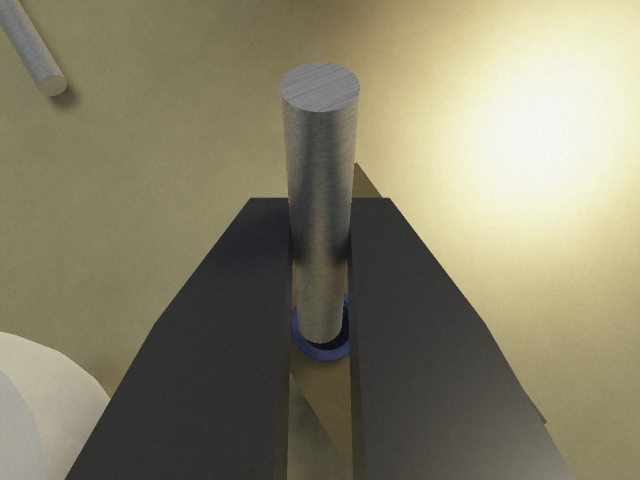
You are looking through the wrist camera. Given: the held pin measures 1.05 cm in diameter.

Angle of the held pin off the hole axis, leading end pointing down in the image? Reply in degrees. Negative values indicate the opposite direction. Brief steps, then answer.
Leading end at [319, 323]
50 mm back along its center line: [319, 178]
If it were straight, that would be at [312, 287]
The difference has a component of 115.2 px up in the image
At about 6.38 px/mm, that's 115.2 / 6.38 = 18.1 mm
Its rear end leans asin(18.1 / 50) = 21° that way, so its leading end points down in the image
So: 21

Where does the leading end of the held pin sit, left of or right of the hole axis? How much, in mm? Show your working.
Leading end at [319, 323], hole at [327, 323]
Gap along the axis ≈ 8.8 mm
Pushed straight in, it lands at [320, 326]
Its miss has a component of 6.4 px left
Scale that way ≈ 3.9 px/mm
Offset = 6.4 / 3.9 = 1.6 mm
So: 1.6 mm left

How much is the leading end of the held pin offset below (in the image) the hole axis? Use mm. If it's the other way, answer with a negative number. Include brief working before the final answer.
Leading end at [319, 323], hole at [327, 323]
Gap along the axis ≈ 8.8 mm
Pushed straight in, it lands at [320, 326]
Its miss has a component of 2.8 px down in the image
Scale that way ≈ 3.94 px/mm
Offset = 2.8 / 3.94 = 0.7 mm
So: 0.7

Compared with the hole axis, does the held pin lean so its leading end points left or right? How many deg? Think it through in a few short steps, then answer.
Leading end at [319, 323]
50 mm back along its center line: [319, 178]
If it were straight, that would be at [312, 287]
The difference has a component of 6.3 px right
At about 6.64 px/mm, that's 6.3 / 6.64 = 0.9 mm
Its rear end leans asin(0.9 / 50) = 1° that way, so its leading end points left
So: 1 deg left
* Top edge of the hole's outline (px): [326, 297]
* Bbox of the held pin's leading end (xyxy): [298, 303, 341, 343]
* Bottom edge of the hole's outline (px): [327, 350]
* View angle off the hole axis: 6 deg
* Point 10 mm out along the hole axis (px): [326, 319]
